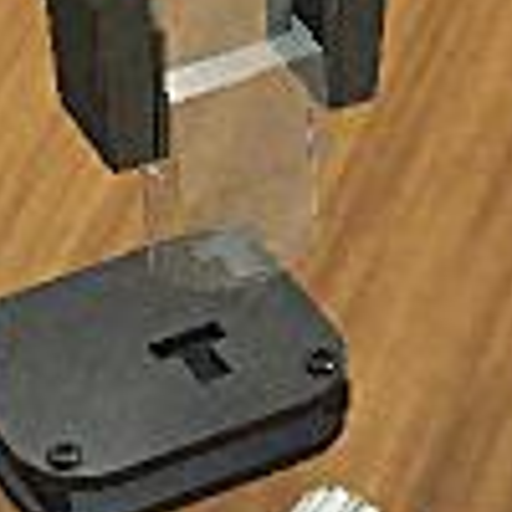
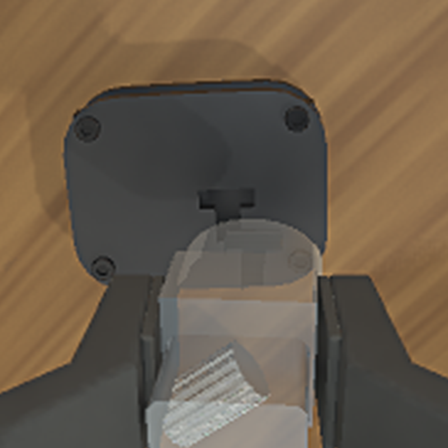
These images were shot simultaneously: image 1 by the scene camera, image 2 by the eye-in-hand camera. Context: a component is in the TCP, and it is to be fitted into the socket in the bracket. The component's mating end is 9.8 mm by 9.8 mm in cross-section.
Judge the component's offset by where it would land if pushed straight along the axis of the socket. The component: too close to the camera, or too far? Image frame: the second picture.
Too far
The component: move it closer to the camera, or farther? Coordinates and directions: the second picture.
Closer
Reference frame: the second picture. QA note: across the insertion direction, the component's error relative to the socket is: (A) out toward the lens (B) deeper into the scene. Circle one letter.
B
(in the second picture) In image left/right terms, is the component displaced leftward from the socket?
No
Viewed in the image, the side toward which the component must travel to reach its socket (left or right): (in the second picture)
Left
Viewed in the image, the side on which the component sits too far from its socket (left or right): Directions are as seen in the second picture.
Right
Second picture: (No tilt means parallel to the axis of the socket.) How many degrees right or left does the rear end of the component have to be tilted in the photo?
3° right.
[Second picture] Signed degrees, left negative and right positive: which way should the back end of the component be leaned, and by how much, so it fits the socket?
+3°
